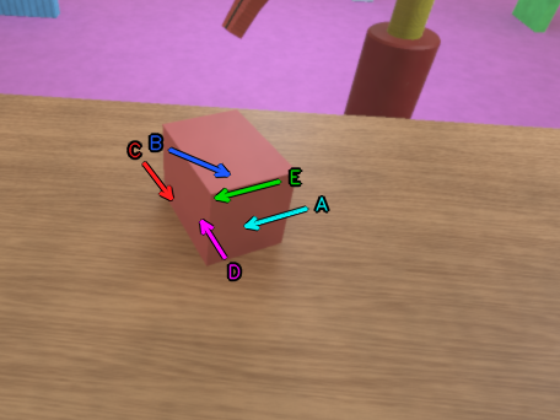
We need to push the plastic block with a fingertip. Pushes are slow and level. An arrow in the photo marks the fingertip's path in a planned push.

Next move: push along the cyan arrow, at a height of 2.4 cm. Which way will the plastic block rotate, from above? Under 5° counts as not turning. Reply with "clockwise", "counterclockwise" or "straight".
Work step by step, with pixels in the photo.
The push goes from [305, 208] to [246, 226].
In the photo, it goes mostly left.
The center of mass is at [222, 184]. Projected to the push's height, it's at [221, 192].
The push's line passes below the center of mass.
Pushing left, below the center of mass, turns it clockwise.
Answer: clockwise
